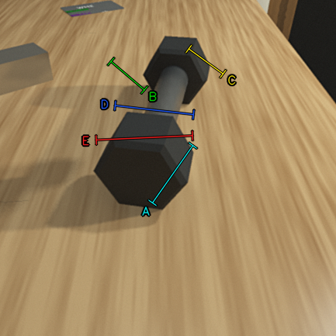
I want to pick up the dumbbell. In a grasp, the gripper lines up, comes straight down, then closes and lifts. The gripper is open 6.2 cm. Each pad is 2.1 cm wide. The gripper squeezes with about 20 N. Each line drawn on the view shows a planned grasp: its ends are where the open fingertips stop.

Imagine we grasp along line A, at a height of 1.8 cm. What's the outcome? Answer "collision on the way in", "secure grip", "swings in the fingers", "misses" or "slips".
swings in the fingers
